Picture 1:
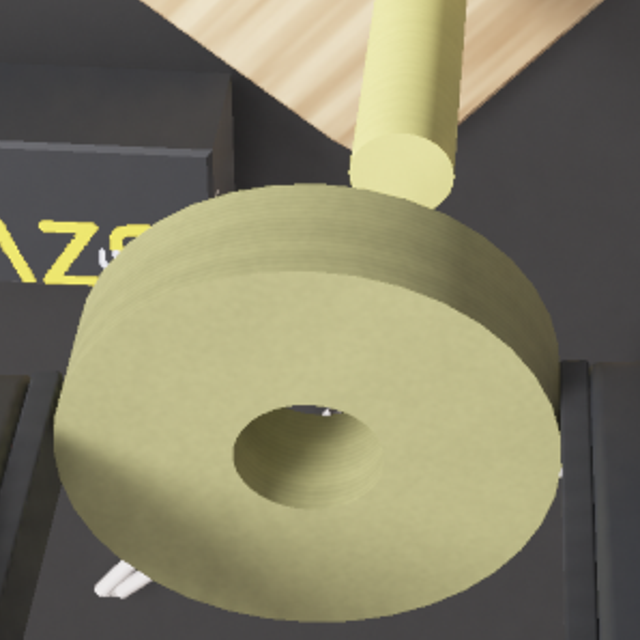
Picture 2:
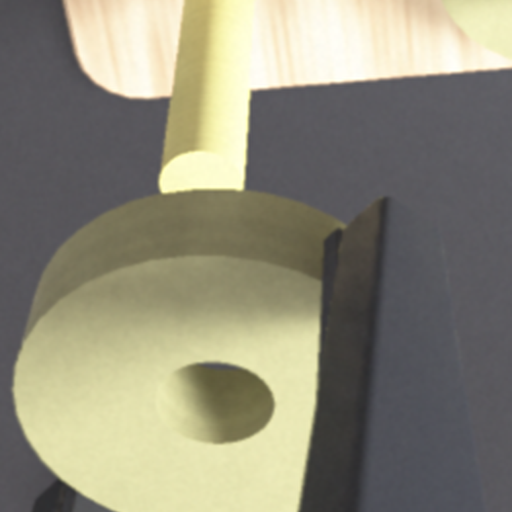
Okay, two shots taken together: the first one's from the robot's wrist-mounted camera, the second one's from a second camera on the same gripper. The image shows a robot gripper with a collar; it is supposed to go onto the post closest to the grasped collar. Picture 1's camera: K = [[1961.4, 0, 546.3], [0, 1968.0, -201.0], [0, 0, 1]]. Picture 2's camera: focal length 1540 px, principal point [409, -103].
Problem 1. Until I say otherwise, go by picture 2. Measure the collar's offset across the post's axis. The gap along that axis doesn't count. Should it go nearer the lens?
No
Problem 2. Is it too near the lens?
Yes
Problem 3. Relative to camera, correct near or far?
Far
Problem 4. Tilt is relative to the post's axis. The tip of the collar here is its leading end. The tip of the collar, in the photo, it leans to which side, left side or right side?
right
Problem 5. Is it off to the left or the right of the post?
right
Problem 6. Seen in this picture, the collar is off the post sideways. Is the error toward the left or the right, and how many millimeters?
Toward the right, 4 mm
